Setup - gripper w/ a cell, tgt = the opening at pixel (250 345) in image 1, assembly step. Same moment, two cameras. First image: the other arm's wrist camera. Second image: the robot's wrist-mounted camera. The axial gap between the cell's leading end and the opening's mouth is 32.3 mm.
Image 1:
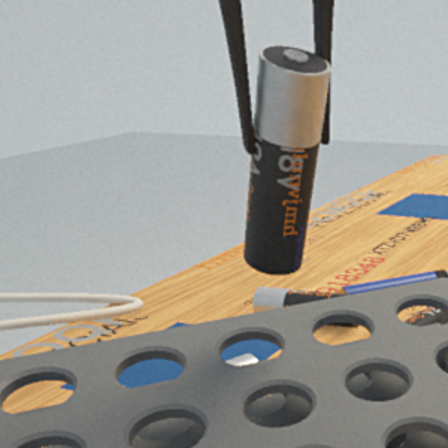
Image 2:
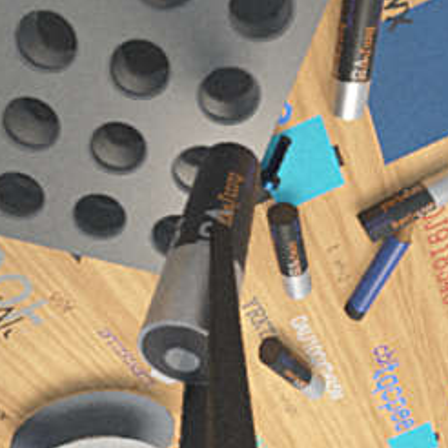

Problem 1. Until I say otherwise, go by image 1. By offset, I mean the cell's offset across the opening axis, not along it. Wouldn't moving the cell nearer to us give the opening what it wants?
Yes
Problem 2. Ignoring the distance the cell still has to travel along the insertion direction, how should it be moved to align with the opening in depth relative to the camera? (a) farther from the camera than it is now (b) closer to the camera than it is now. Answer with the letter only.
b
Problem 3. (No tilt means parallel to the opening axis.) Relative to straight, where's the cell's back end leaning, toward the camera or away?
It's leaning toward the camera.
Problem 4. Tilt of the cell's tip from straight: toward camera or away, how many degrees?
Away, 7.2°
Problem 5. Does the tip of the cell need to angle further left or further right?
Further right
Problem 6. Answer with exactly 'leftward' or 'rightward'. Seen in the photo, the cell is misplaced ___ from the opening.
rightward
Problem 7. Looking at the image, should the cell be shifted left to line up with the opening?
Yes
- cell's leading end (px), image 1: (273, 259)
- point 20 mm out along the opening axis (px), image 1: (244, 300)
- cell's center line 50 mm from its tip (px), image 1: (288, 125)
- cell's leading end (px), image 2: (230, 166)
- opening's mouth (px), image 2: (228, 96)
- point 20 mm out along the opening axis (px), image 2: (230, 117)
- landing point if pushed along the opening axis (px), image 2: (227, 125)
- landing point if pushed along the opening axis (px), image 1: (279, 334)
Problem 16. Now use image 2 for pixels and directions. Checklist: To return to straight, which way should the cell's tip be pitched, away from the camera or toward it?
The tip should be pitched 3.6° away from the camera.
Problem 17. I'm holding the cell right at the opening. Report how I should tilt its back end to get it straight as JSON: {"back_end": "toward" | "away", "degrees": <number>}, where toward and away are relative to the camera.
{"back_end": "toward", "degrees": 3.6}
